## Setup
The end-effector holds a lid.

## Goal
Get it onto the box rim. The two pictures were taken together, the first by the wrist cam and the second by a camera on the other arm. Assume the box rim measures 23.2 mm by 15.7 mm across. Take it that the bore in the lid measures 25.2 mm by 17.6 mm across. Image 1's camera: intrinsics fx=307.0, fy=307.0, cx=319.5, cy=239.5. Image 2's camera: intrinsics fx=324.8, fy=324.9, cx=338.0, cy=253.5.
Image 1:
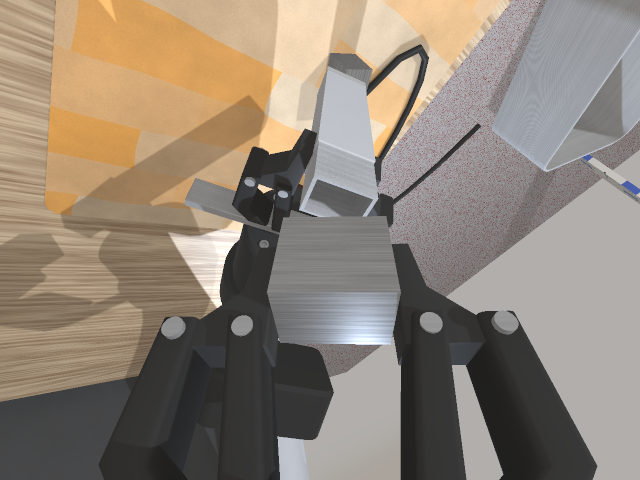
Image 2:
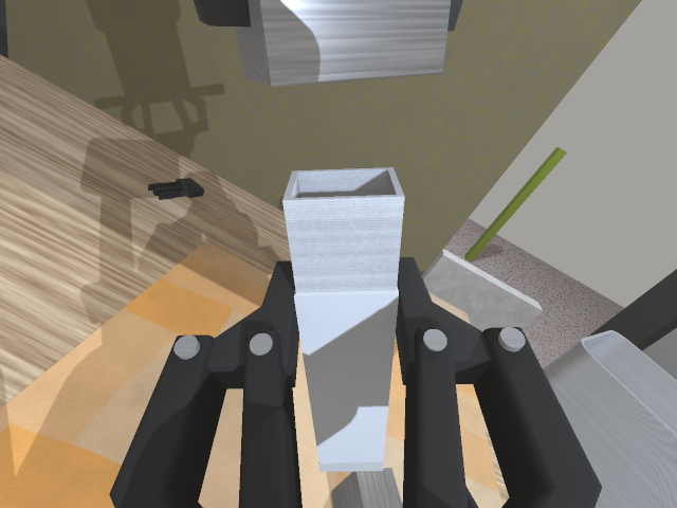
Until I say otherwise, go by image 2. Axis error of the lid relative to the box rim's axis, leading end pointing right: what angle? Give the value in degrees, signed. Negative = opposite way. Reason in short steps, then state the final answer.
Leading end at [336, 77]
10 mm back along its center line: [334, 6]
If it were straight, that would be at [334, 5]
The difference has a component of 0.2 px left
At about 6.29 px/mm, that's 0.2 / 6.29 = 0.0 mm
Its back end leans asin(0.0 / 10) = 0° that way
Final answer: 0

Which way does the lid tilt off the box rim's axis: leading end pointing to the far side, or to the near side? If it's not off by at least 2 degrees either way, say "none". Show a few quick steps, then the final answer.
If it were straight, the lid would be seen about 84° from end-on
It's seen about 87° from end-on
Its back end leans 87 - 84 = 3° to the far side, so its leading end points to the near side
Final answer: Near side

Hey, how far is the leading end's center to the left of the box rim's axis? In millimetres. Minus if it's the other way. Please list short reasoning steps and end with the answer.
Leading end at [336, 77], box rim at [342, 182]
Gap along the axis ≈ 19.5 mm
Pushed straight on, it lands at [340, 182]
Its miss has a component of 2.5 px left
Scale that way ≈ 4.76 px/mm
Offset = 2.5 / 4.76 = 0.5 mm
Final answer: 0.5

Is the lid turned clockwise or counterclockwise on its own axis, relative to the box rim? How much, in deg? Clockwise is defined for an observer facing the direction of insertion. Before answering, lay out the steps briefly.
Across its leading end, its midline runs from [255, 83] to [405, 72]
Matched to the box rim, that would run from [255, 80] to [418, 73]
So it's rolled about 24° counterclockwise
Final answer: Counterclockwise, 24 degrees
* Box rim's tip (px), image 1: [337, 204]
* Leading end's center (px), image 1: [334, 243]
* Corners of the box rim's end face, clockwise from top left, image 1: [314, 175], [378, 198], [357, 229], [299, 210]
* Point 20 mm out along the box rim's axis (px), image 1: [336, 245]
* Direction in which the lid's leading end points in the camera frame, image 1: [0.04, -0.67, 0.75]
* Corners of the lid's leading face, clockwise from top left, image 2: [243, 80], [377, 70], [442, 74], [271, 87]
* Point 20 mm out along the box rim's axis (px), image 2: [339, 74]
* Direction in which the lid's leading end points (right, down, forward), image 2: [0.04, 0.85, 0.53]
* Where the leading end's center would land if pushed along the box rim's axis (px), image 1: [336, 204]

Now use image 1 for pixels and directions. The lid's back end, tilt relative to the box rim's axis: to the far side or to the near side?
Near side
